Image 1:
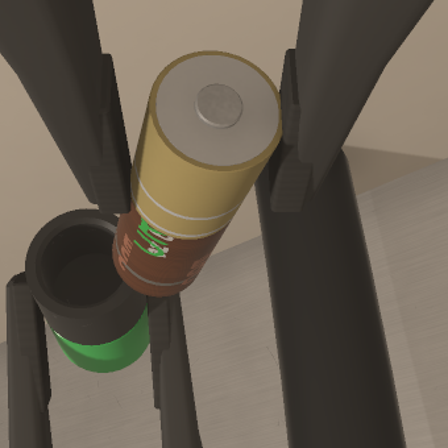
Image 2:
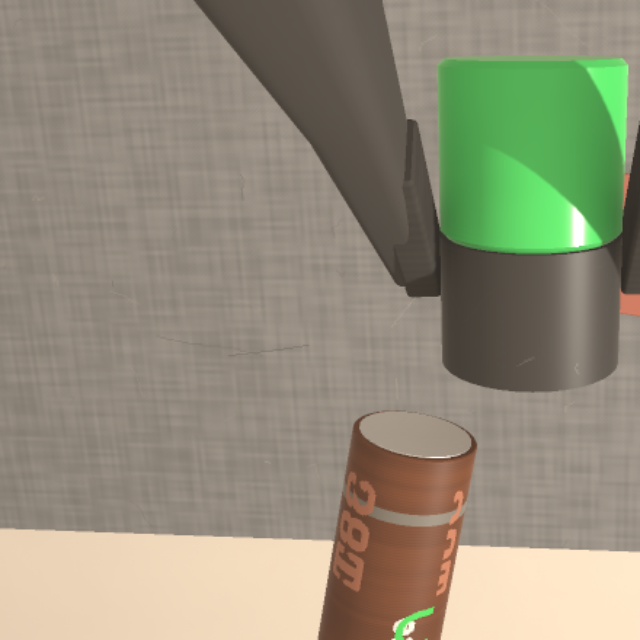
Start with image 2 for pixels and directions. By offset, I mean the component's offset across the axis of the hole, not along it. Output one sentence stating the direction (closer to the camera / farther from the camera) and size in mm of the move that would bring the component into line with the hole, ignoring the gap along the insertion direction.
Move it 2.5 mm farther from the camera.
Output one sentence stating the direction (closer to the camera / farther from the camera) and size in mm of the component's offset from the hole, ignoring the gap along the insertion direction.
The component is 2.5 mm closer to the camera.
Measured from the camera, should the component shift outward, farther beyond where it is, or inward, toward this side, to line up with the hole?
Outward
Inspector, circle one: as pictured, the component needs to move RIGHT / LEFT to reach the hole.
Right
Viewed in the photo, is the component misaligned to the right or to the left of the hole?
Left
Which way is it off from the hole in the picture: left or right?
Left
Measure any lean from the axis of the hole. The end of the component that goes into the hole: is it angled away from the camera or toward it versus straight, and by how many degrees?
Away from the camera, 4.7°
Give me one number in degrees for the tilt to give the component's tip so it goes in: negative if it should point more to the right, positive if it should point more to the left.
+10.7°
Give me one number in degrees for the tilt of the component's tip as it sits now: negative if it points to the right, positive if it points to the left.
-10.7°
